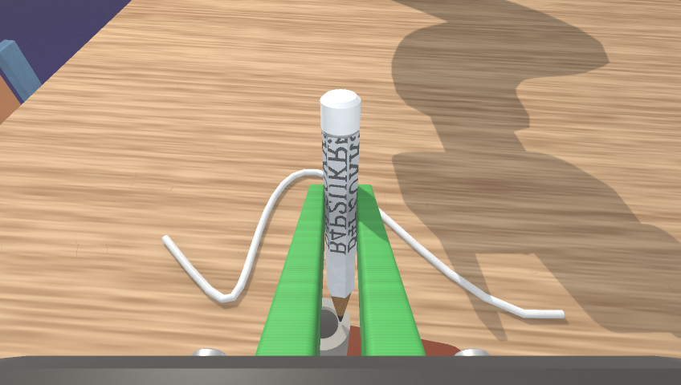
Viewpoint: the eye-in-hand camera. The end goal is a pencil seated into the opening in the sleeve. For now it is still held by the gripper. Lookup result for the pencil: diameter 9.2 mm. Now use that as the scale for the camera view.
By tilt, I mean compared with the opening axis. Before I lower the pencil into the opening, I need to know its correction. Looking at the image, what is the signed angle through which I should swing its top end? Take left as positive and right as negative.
-2°
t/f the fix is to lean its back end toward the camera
true
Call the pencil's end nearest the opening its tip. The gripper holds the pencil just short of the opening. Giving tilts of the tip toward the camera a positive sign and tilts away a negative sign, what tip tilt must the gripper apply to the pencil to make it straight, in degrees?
-10°
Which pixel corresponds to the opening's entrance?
[323, 322]
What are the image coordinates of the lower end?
[340, 320]
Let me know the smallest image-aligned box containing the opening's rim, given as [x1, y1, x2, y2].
[308, 308, 338, 337]
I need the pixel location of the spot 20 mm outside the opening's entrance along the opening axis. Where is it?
[323, 296]
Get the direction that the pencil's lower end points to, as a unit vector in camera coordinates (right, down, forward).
[0.00, 0.79, 0.61]
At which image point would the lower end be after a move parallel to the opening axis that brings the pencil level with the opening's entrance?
[340, 322]
